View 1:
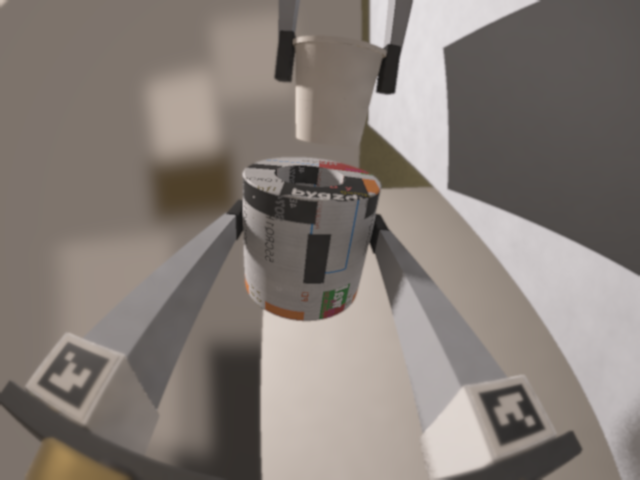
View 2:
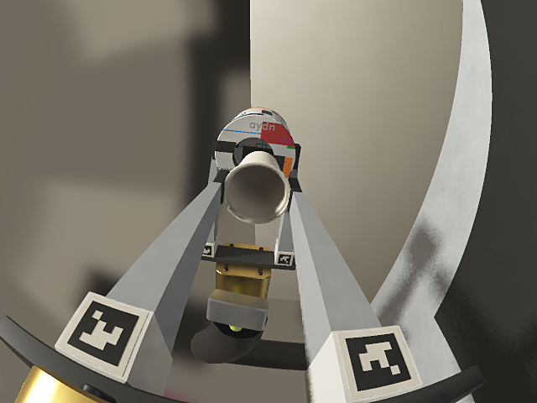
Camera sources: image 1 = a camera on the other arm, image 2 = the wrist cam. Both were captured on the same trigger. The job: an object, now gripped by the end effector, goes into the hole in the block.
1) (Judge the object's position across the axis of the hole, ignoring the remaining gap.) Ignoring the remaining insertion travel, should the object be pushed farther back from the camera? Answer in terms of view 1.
Yes.
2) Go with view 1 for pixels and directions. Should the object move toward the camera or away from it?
away
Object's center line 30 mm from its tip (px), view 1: (336, 68)
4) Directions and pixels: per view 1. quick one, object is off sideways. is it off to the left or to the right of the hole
to the right
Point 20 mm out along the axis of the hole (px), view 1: (314, 129)
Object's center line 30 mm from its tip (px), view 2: (257, 187)
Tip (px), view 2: (259, 169)
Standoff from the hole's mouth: 17 mm
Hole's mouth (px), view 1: (310, 174)
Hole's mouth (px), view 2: (253, 157)
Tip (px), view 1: (327, 139)
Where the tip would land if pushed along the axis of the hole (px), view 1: (323, 177)
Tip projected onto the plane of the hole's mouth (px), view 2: (260, 161)
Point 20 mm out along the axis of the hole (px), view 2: (251, 166)
